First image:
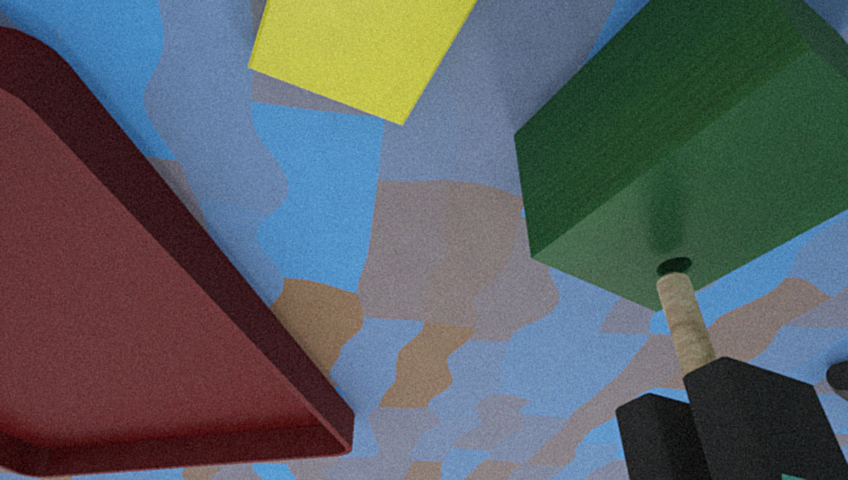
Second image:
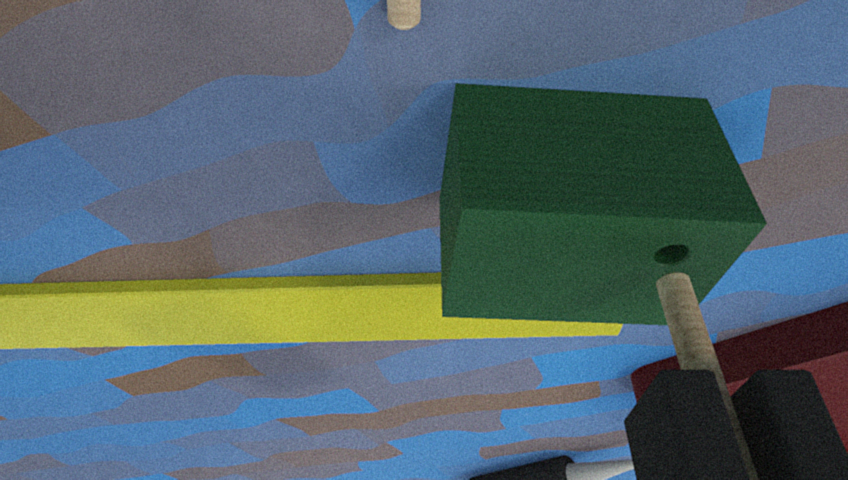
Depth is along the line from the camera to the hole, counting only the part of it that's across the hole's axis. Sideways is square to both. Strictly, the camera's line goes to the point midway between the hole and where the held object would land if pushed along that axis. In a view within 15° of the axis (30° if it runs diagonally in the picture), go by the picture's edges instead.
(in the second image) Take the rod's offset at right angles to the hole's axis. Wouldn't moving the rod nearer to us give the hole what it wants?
Yes
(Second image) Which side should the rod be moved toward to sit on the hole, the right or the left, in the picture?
right
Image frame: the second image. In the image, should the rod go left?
No
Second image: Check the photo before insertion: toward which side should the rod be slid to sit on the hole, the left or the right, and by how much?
The right, 1 mm
